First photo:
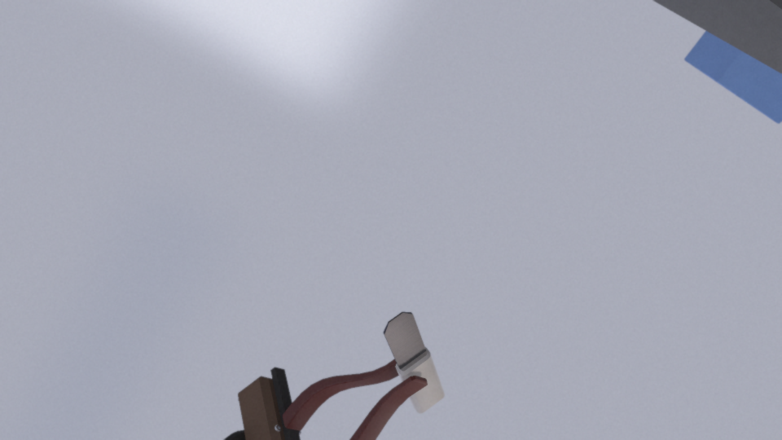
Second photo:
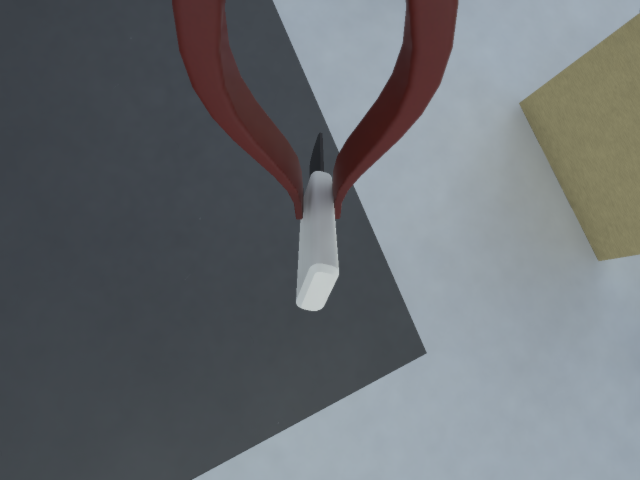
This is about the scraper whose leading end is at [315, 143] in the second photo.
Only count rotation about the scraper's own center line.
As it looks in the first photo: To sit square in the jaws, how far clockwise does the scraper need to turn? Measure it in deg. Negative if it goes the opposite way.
18
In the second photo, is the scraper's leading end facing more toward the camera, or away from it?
away
